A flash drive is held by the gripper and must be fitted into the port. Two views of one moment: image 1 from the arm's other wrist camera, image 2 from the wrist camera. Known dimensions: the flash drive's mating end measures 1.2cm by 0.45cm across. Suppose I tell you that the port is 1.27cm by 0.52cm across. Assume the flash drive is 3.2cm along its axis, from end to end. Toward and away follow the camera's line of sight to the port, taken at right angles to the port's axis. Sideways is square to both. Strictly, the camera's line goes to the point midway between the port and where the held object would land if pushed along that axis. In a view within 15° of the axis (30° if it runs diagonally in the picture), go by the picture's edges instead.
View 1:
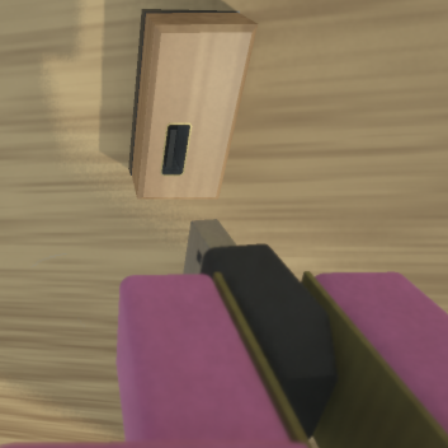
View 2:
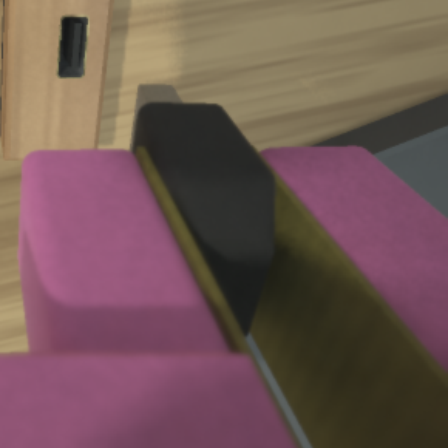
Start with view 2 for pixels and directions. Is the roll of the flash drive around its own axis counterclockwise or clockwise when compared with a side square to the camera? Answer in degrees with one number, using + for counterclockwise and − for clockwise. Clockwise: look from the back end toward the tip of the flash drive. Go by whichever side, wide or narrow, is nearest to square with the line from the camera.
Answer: -28
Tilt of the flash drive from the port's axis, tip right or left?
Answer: right
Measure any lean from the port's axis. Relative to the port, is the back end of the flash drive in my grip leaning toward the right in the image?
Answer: No
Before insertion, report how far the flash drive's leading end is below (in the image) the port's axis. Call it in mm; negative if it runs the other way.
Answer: -0.1
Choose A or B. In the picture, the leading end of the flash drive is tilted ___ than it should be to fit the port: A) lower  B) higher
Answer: B
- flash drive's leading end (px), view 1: [198, 250]
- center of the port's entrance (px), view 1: [175, 150]
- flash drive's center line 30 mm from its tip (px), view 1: [286, 394]
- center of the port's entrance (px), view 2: [72, 47]
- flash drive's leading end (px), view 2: [149, 123]
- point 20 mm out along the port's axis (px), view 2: [93, 78]
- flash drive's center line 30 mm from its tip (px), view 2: [215, 272]
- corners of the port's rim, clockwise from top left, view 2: [62, 16], [88, 16], [82, 76], [57, 76]
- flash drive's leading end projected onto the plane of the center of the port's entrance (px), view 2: [89, 47]
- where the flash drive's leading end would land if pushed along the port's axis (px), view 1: [161, 150]
